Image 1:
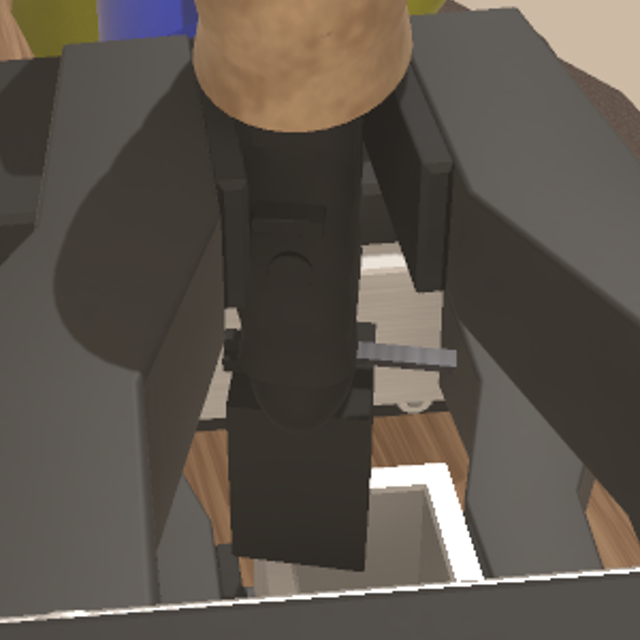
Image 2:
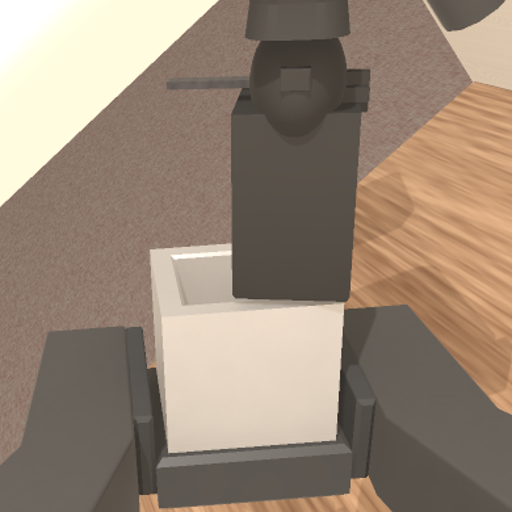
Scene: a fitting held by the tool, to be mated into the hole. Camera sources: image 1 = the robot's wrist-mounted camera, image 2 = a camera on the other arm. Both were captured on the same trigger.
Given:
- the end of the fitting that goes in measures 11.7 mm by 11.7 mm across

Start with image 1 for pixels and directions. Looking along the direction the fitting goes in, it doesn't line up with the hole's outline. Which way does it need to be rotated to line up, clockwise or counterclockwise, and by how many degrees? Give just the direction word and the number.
counterclockwise 14
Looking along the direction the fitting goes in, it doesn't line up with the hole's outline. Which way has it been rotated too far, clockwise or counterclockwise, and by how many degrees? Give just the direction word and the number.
clockwise 14
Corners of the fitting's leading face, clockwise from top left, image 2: (244, 257), (344, 259), (346, 301), (235, 298)
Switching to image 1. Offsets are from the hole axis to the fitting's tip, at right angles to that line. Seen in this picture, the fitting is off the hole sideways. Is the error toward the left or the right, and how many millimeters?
Toward the left, 5.8 mm
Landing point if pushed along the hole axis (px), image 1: (303, 520)
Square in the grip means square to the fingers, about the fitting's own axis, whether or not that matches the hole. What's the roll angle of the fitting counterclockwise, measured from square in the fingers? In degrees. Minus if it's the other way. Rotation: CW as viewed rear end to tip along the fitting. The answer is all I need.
-14
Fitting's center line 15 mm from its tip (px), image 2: (296, 139)
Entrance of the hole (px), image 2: (238, 274)
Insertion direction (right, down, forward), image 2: [0.06, 0.88, 0.47]
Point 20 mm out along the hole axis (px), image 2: (237, 91)
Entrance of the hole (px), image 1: (367, 550)
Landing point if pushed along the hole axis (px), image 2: (292, 284)
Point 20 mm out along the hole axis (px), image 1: (373, 387)
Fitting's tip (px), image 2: (292, 278)
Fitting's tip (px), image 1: (303, 515)
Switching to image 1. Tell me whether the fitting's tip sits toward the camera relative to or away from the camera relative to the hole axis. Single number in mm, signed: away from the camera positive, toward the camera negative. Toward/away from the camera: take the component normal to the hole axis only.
+2.8
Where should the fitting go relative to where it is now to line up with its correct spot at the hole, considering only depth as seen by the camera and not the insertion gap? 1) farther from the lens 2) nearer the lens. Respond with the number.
2
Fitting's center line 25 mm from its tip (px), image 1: (303, 308)
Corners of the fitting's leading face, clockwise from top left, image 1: (250, 462), (367, 475), (361, 572), (235, 556)
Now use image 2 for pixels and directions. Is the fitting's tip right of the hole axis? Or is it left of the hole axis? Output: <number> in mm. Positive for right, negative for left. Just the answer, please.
+5.8
